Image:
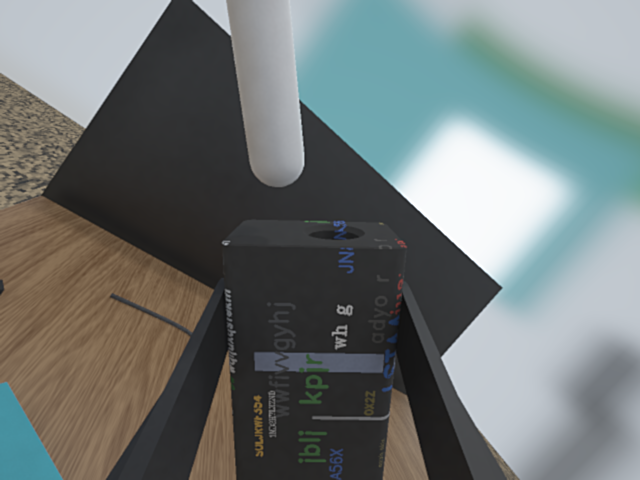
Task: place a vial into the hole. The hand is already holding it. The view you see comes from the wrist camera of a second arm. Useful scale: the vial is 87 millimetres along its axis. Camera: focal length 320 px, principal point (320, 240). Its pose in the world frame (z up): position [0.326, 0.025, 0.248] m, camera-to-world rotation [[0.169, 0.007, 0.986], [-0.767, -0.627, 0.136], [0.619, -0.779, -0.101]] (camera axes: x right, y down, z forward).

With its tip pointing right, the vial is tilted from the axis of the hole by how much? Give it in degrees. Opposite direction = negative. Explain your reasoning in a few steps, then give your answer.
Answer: Tip at (280, 186)
30 mm back along its center line: (263, 44)
If it were straight, that would be at (279, 46)
The difference has a component of 14.9 px left
At about 4.7 px/mm, that's 14.9 / 4.7 = 3.2 mm
Its rear end leans asin(3.2 / 30) = 6° that way, so its tip points right
Answer: 6
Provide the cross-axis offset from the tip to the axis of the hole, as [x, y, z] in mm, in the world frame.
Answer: [4.2, -9.9, 8.3]
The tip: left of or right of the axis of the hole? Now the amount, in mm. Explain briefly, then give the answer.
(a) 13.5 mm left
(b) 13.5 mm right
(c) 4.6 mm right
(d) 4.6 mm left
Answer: Tip at (280, 186), hole at (333, 231)
Gap along the axis ≈ 11.5 mm
Pushed straight in, it lands at (280, 232)
Its miss has a component of 53.0 px left
Scale that way ≈ 3.93 px/mm
Offset = 53.0 / 3.93 = 13.5 mm
Answer: a
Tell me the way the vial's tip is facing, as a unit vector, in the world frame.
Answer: [0.35, -0.60, -0.72]
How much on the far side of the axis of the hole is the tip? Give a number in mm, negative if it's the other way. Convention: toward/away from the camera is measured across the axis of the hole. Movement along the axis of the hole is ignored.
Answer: -1.5
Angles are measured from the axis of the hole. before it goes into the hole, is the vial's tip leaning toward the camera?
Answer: no
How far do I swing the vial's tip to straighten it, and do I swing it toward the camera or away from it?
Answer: 4°, toward the camera
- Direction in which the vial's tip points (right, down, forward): [0.08, 0.94, 0.33]
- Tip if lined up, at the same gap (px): (335, 186)
